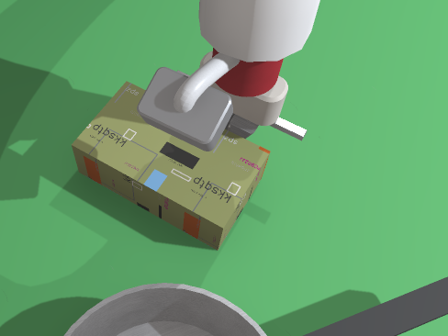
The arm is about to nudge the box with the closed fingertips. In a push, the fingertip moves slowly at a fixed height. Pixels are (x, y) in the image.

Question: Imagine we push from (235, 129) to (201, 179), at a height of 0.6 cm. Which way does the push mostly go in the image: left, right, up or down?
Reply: down

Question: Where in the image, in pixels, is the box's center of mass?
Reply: (170, 162)

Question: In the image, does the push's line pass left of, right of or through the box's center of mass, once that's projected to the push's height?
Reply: Right of it

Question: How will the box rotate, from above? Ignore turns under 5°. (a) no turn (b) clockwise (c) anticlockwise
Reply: b
